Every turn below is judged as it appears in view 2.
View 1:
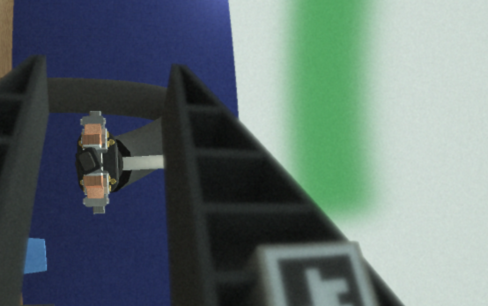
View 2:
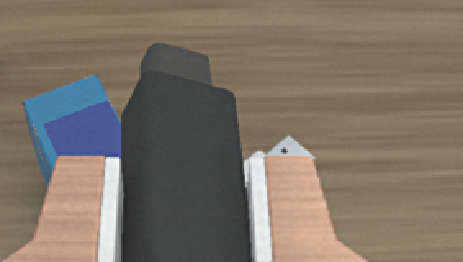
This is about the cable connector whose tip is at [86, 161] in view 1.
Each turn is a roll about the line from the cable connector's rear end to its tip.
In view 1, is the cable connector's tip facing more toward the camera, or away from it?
Toward

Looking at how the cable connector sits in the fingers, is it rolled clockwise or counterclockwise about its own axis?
Clockwise
